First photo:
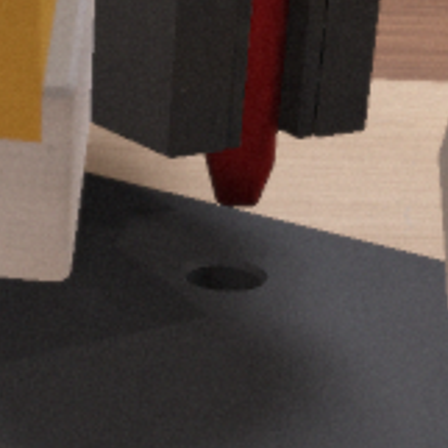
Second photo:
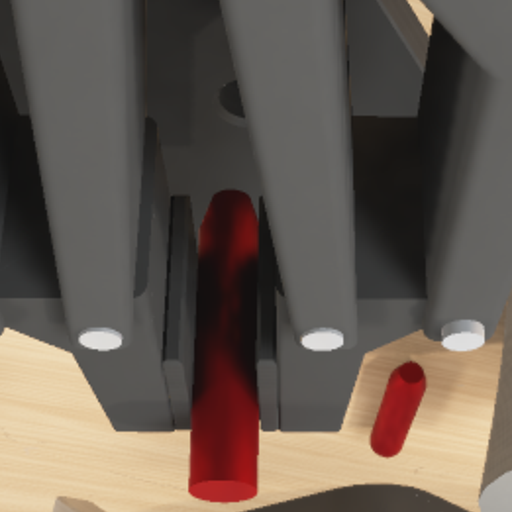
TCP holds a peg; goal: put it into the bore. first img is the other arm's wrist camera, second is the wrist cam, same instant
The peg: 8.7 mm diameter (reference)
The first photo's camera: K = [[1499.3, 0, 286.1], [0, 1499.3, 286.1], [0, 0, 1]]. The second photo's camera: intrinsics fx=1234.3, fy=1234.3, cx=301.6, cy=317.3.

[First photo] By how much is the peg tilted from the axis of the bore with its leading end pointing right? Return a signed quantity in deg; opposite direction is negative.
0
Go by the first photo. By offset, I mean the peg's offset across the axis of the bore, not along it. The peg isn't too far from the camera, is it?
No, it isn't.
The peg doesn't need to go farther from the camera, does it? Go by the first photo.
Yes, it does.
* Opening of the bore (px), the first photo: [223, 273]
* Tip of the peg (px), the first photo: [236, 200]
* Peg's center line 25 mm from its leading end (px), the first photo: [253, 3]
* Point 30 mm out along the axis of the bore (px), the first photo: [241, 52]
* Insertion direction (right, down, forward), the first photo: [-0.09, 0.92, 0.38]
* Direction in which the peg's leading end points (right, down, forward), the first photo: [-0.09, 0.92, 0.38]
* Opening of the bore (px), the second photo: [253, 103]
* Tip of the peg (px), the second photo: [231, 199]
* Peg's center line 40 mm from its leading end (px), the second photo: [223, 469]
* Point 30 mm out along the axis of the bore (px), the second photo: [250, 291]
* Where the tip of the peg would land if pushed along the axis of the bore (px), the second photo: [233, 126]
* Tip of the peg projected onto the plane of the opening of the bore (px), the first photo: [228, 292]
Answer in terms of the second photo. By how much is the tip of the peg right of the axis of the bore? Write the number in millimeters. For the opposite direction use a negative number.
-2.8
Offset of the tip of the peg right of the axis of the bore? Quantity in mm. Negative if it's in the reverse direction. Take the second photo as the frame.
-2.8
